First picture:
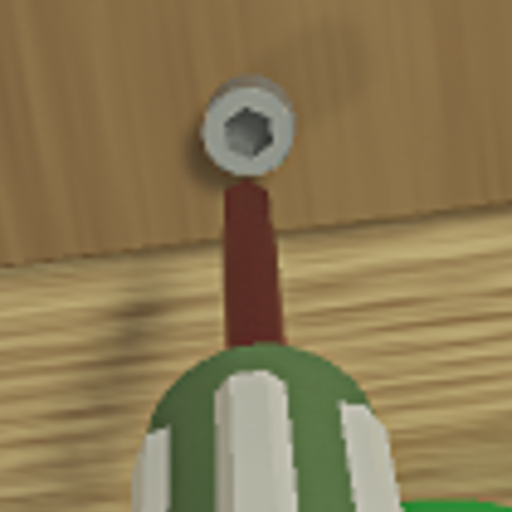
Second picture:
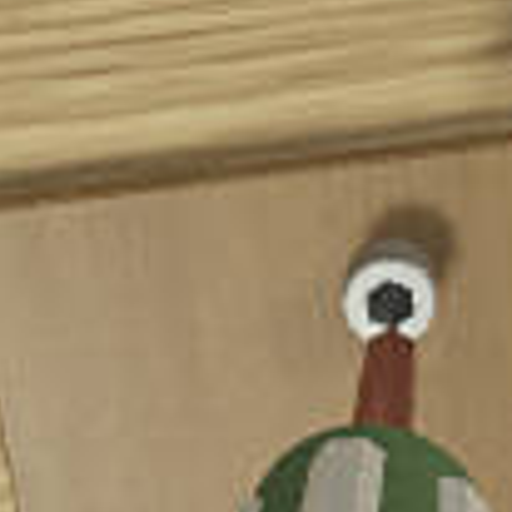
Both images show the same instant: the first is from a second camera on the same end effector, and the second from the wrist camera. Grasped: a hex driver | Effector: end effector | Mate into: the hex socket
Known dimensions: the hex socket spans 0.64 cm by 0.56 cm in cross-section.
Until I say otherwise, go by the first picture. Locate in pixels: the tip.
(246, 202)
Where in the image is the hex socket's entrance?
(248, 133)
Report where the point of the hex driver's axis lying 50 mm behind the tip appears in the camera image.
(260, 412)
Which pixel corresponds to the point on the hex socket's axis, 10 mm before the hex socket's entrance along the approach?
(245, 153)
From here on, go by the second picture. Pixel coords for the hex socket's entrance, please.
(389, 304)
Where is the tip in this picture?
(391, 351)
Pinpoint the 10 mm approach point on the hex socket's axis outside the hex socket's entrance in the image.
(391, 334)
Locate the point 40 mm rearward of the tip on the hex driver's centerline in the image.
(376, 473)
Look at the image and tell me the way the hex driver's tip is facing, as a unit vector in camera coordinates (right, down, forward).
[0.05, -0.23, 0.97]
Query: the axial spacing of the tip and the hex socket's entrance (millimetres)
21.8 mm
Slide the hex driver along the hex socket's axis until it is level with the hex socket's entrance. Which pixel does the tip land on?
(387, 284)
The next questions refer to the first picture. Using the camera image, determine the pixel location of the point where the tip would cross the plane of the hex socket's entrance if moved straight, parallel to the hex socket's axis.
(251, 153)
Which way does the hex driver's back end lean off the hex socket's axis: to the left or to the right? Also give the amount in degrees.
Right, 3.1 degrees
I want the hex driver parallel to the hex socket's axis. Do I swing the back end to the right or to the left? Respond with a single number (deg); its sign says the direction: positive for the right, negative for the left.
-3.1
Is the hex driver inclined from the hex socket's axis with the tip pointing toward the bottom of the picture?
No
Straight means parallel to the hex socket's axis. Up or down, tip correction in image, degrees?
Down 5.6°
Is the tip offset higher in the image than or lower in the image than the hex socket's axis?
Lower
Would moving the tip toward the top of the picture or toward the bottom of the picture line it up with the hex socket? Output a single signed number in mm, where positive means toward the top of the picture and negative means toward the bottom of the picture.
2.5
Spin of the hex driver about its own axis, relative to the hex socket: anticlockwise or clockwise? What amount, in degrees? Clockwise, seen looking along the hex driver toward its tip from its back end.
Clockwise, 7.5 degrees
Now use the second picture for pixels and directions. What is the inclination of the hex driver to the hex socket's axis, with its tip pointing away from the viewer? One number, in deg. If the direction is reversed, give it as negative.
5.8
